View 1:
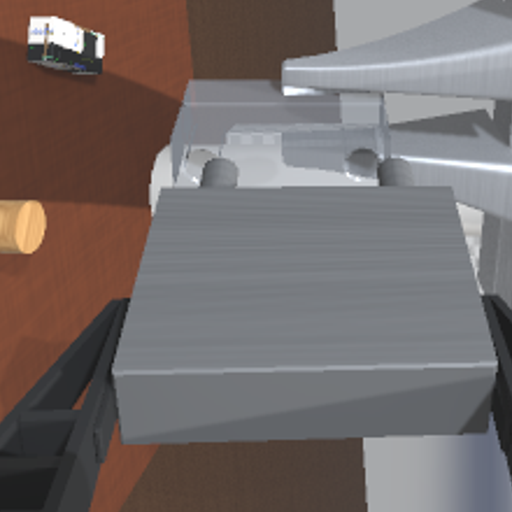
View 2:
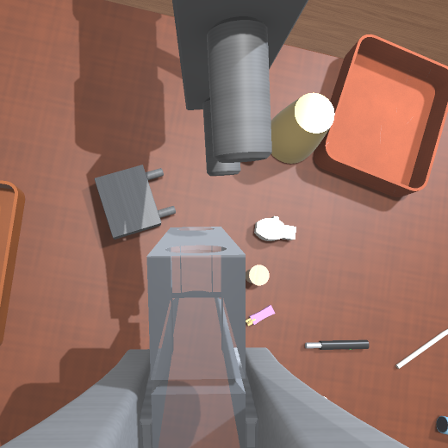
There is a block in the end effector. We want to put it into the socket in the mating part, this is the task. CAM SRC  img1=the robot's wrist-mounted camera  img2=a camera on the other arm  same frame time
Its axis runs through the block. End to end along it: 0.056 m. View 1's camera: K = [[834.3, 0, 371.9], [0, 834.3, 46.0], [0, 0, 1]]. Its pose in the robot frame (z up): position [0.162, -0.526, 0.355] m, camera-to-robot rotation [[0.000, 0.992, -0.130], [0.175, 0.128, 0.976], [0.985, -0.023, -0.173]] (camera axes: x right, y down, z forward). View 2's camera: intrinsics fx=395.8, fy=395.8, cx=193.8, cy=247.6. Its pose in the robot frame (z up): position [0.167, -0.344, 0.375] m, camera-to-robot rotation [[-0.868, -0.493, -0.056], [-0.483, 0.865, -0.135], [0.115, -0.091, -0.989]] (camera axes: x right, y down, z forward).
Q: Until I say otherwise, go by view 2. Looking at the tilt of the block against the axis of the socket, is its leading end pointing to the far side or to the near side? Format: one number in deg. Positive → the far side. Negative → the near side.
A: 0
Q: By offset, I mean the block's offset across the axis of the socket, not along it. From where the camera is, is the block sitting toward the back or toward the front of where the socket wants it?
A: front
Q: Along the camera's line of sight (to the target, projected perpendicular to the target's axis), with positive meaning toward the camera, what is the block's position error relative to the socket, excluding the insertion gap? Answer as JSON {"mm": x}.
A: {"mm": 5.2}
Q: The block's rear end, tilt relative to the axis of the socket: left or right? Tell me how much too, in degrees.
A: 3° left
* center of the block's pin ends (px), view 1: (308, 170)
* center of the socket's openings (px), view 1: (282, 165)
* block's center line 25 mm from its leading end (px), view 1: (308, 254)
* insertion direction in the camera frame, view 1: [-0.07, -0.39, 0.92]
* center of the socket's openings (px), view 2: (195, 236)
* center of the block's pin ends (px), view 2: (230, 169)
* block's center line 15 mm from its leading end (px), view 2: (225, 71)
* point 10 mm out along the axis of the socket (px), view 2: (195, 179)
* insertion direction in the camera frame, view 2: [0.02, 0.99, 0.13]
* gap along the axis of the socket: 11.3 mm
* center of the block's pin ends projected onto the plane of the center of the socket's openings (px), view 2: (231, 239)
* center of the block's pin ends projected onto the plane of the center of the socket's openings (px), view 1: (308, 141)
